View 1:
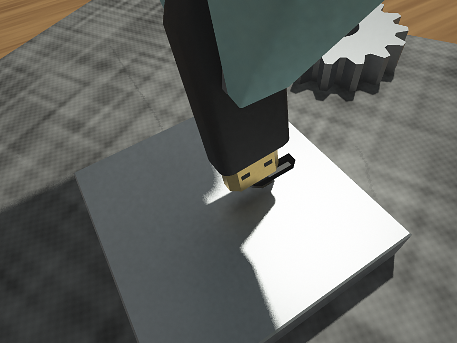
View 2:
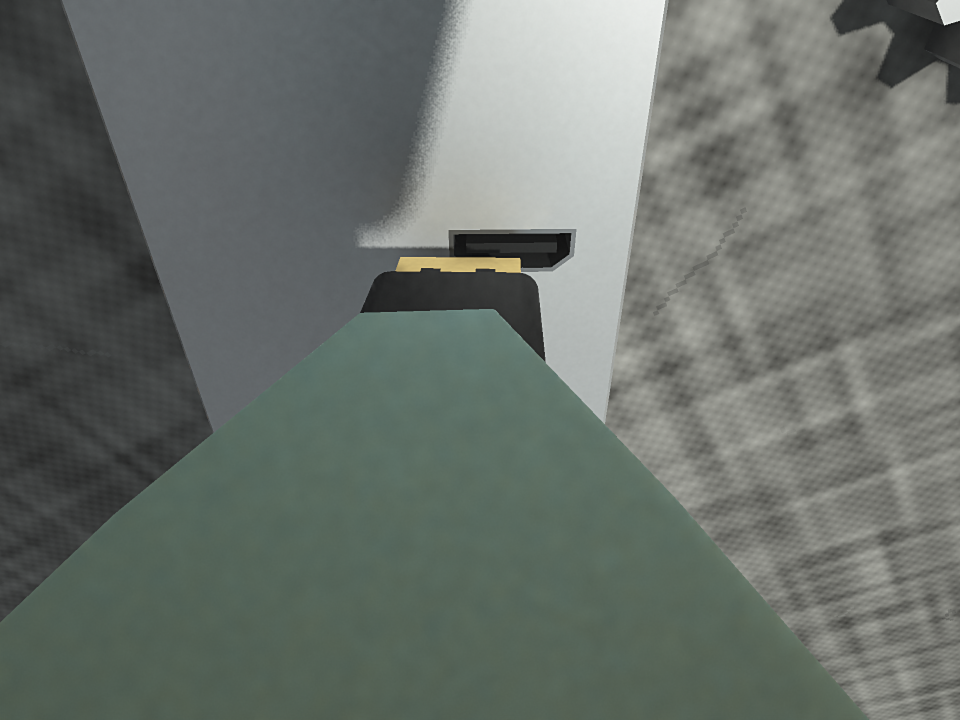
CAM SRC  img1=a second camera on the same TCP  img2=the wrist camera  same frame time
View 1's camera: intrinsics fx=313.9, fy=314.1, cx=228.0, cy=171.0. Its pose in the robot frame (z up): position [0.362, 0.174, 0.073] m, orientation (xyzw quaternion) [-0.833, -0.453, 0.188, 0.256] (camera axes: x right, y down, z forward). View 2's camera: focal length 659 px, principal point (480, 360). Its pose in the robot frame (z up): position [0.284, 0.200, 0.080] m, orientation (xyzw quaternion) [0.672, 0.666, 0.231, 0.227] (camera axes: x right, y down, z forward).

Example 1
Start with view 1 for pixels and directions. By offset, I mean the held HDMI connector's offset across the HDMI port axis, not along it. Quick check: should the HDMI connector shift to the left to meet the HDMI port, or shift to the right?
It should shift to the right.

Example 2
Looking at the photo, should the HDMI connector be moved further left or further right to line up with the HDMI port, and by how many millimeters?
Further right, 4.5 mm

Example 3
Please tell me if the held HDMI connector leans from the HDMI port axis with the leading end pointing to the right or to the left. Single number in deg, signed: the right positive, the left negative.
+6

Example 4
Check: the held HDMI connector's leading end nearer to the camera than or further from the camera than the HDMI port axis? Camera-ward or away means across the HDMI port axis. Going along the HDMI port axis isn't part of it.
Nearer

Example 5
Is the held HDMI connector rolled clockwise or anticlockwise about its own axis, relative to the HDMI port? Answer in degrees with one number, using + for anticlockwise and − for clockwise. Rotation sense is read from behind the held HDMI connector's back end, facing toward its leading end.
0

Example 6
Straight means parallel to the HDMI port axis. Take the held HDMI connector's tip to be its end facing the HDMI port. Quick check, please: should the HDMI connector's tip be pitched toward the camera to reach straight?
No
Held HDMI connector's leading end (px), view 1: (253, 176)
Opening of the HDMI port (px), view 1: (272, 171)
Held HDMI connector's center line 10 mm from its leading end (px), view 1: (248, 146)
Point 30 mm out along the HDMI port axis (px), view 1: (277, 71)
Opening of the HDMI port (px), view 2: (511, 251)
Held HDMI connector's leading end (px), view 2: (460, 274)
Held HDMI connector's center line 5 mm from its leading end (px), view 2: (458, 292)
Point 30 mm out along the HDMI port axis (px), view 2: (528, 417)
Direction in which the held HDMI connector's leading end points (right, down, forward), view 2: [0.03, -0.51, 0.86]
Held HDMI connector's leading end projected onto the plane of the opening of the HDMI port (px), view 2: (461, 258)
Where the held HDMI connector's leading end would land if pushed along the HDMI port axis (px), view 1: (254, 185)

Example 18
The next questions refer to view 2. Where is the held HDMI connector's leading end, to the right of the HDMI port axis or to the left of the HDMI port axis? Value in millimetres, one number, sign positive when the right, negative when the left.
-6.3
